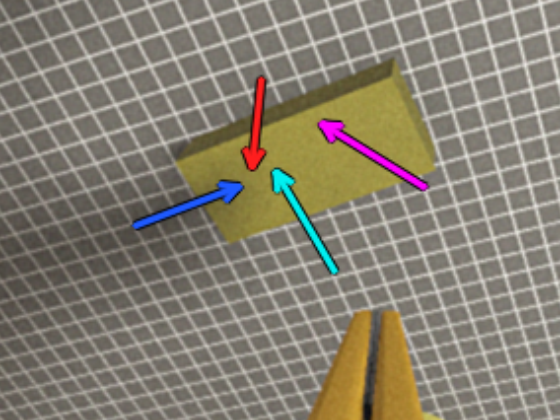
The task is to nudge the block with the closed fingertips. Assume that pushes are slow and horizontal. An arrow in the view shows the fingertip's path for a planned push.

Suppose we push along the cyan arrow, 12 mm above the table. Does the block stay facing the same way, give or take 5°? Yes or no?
No
